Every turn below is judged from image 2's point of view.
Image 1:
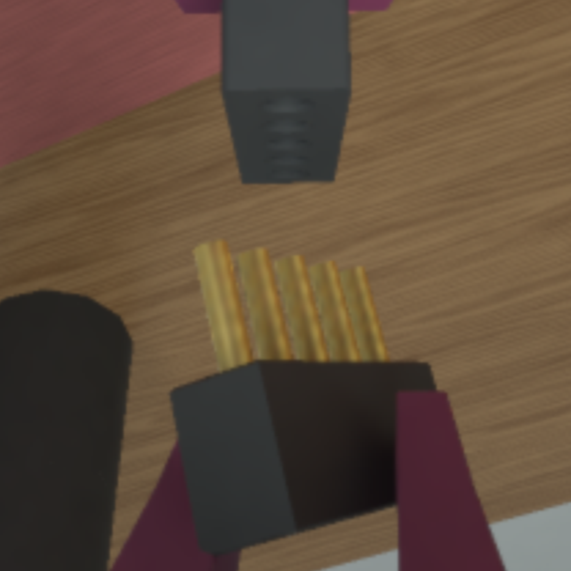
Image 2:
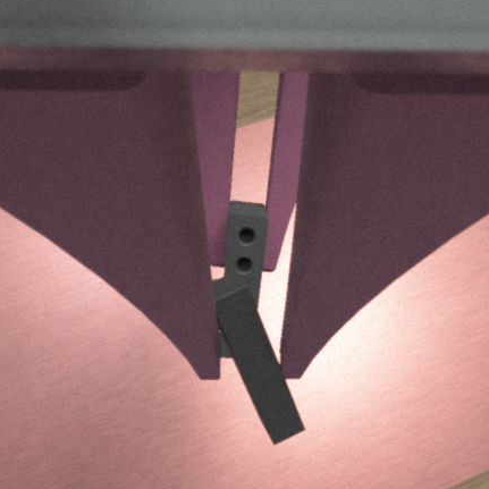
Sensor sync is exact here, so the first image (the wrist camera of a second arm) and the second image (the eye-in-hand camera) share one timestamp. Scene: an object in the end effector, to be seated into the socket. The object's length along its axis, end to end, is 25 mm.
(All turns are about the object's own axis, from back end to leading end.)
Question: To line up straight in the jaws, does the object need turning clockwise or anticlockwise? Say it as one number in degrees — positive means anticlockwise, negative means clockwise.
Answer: -21.5
